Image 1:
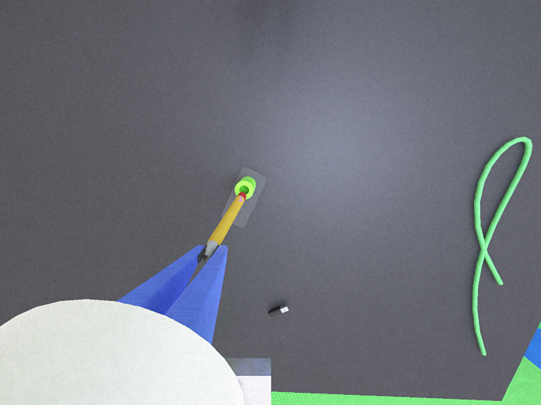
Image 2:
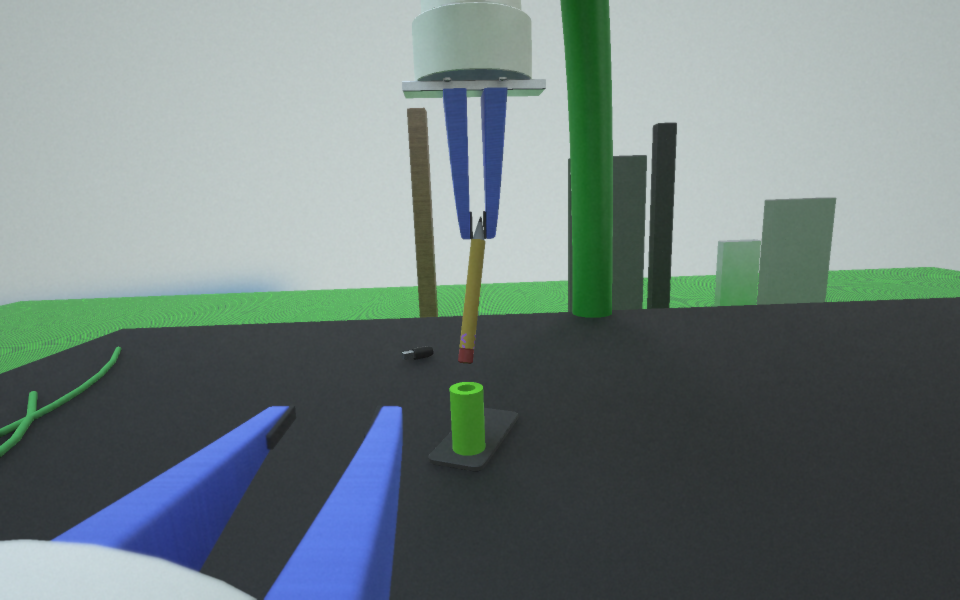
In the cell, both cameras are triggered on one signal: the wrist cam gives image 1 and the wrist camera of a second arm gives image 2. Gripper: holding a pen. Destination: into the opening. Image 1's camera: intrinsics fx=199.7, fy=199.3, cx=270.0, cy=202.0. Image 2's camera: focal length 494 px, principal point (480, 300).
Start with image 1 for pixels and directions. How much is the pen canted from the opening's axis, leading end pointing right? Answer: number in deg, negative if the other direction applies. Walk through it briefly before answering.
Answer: Leading end at (242, 195)
50 mm back along its center line: (227, 220)
If it were straight, that would be at (235, 207)
The difference has a component of 8.8 px left
At about 1.11 px/mm, that's 8.8 / 1.11 = 7.9 mm
Its tail end leans asin(7.9 / 50) = 9° that way, so its leading end points right
So: +9

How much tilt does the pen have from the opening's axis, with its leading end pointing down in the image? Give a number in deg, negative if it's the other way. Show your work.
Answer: Leading end at (242, 195)
50 mm back along its center line: (227, 220)
If it were straight, that would be at (235, 207)
The difference has a component of 13.6 px down in the image
At about 1.06 px/mm, that's 13.6 / 1.06 = 12.8 mm
Its tail end leans asin(12.8 / 50) = 15° that way, so its leading end points up in the image
So: -15
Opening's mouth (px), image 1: (244, 190)
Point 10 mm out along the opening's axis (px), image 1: (243, 191)
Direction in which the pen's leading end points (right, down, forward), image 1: [0.15, -0.49, 0.86]
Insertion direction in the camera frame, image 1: [-0.01, -0.25, 0.97]
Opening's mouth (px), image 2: (466, 387)
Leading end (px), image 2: (465, 363)
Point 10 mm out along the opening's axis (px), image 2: (465, 373)
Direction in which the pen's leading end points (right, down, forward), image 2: [-0.10, 0.99, -0.07]
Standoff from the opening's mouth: 16.4 mm
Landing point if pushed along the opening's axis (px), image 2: (466, 386)
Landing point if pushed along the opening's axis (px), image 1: (244, 192)
